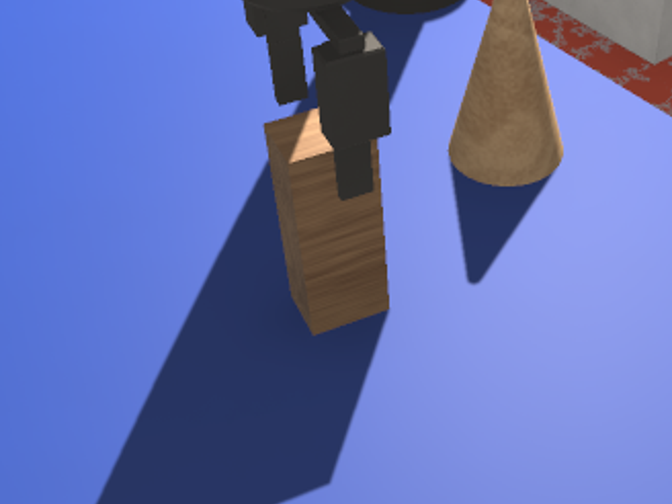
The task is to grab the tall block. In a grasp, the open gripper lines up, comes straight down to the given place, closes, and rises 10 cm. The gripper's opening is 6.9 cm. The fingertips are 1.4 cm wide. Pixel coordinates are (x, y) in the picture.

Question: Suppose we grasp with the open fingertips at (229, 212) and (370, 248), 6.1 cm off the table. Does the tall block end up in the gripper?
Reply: No
